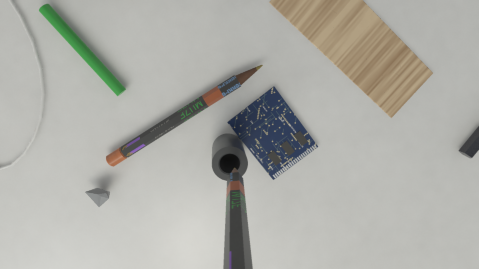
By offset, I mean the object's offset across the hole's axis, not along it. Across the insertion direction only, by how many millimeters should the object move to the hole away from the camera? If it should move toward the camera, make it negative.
-3.4 mm
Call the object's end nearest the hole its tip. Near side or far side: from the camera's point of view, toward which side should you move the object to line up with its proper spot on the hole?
Near side
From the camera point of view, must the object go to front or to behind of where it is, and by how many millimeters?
To front, 3.4 mm
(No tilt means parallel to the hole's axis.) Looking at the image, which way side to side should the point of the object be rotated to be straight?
Left
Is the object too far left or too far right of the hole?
right
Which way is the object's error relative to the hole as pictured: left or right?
Right
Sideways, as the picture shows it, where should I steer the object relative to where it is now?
Further left
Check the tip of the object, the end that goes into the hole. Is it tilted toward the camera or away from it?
Away from it
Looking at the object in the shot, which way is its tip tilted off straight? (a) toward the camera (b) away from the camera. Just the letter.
b
